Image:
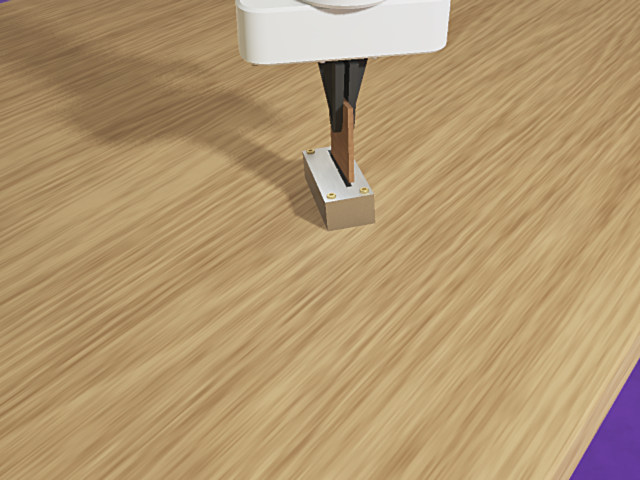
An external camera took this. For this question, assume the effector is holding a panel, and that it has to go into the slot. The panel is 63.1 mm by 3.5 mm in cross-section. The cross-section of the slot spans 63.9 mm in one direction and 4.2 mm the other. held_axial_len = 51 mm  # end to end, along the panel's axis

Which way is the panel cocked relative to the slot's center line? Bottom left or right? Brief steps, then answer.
Bottom at (342, 166)
20 mm back along its center line: (341, 139)
If it were straight, that would be at (340, 141)
The difference has a component of 1.2 px right
At about 1.44 px/mm, that's 1.2 / 1.44 = 0.8 mm
Its rear end leans asin(0.8 / 20) = 2° that way, so its bottom points left
=> Left
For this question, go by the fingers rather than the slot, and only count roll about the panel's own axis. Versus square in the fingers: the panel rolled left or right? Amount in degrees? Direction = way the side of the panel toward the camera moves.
0°
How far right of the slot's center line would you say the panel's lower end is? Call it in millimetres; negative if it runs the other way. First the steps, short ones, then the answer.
Bottom at (342, 166), slot at (339, 167)
Gap along the axis ≈ 8.6 mm
Pushed straight in, it lands at (342, 177)
Its miss has a component of 3.1 px right
Scale that way ≈ 1.38 px/mm
Offset = 3.1 / 1.38 = 2.2 mm
=> 2.2
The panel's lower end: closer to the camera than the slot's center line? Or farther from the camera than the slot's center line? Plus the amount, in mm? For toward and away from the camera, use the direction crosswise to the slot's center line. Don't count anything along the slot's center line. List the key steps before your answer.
Bottom at (342, 166), slot at (339, 167)
Gap along the axis ≈ 8.6 mm
Pushed straight in, it lands at (342, 177)
Its miss has a component of 10.6 px closer to the camera
Scale that way ≈ 0.63 px/mm
Offset = 10.6 / 0.63 = 16.8 mm
=> 16.8 mm closer
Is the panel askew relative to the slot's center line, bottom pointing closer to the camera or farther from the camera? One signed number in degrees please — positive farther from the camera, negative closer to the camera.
-6
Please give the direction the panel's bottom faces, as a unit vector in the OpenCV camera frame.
[0.03, 0.90, 0.43]
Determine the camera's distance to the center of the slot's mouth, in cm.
57.7 cm
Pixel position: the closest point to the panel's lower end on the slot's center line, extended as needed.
(338, 156)
